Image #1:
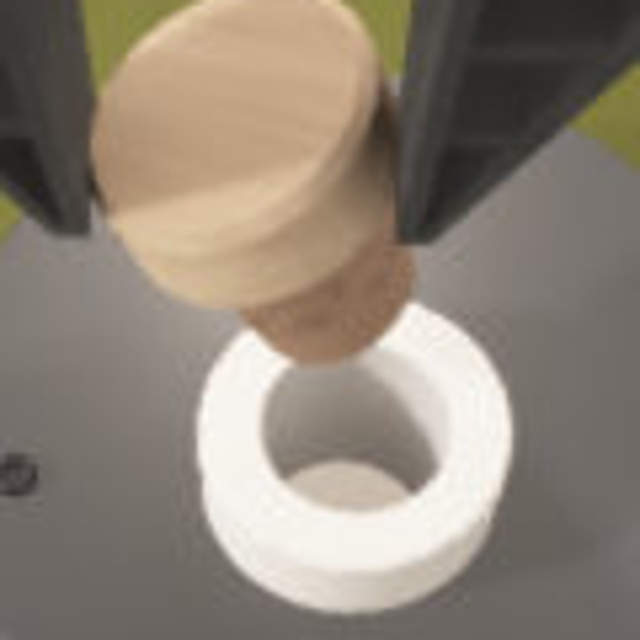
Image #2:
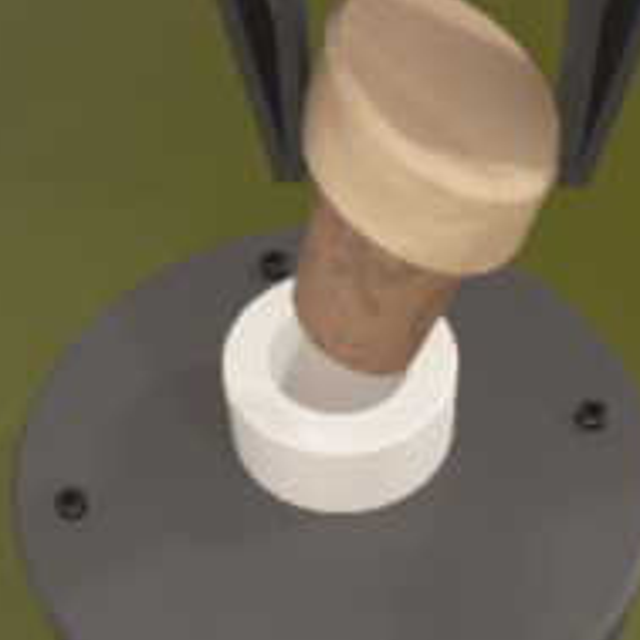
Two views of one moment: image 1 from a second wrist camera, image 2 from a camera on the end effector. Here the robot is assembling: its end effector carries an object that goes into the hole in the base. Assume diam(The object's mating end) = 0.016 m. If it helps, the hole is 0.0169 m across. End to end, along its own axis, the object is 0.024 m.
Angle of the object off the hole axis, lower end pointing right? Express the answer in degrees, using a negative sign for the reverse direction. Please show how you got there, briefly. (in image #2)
Lower end at (357, 318)
20 mm back along its center line: (435, 126)
If it were straight, that would be at (350, 107)
The difference has a component of 84.7 px right
At about 11.47 px/mm, that's 84.7 / 11.47 = 7.4 mm
Its top leans asin(7.4 / 20) = 22° that way, so its lower end points left
Answer: -22
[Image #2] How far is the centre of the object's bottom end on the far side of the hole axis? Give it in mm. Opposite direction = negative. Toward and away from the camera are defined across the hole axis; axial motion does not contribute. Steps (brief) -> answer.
Image #2: lower end at (357, 318), hole at (339, 356)
Image #1: lower end at (332, 288), hole at (355, 426)
Let g be the gap along the axis, d the offset away from image #2's camera, and s the offset to the right in image #2
s ≈ 2.1 mm
In image #2 it looks 3.3 mm out along the axis: 0.75 g + 0.67 d - 0.01 s = 3.3
In image #1 it looks 11.0 mm out along the axis: 0.48 g - 0.86 d - 0.14 s = 11.0
Solving: g = 10.8 mm, d = -7.1 mm
Answer: -7.1
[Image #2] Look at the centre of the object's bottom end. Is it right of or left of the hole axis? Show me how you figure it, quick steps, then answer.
Lower end at (357, 318), hole at (339, 356)
Gap along the axis ≈ 10.8 mm
Pushed straight in, it lands at (360, 404)
Its miss has a component of 18.6 px right
Scale that way ≈ 8.66 px/mm
Offset = 18.6 / 8.66 = 2.1 mm
Answer: Right
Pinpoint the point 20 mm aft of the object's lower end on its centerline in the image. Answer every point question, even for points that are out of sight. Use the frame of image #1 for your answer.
(241, 141)
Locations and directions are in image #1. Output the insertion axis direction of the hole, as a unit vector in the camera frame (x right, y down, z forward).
[0.02, 0.33, 0.94]
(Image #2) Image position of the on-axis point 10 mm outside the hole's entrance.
(335, 275)
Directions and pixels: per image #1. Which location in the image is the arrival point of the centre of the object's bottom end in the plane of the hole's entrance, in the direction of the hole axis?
(326, 356)
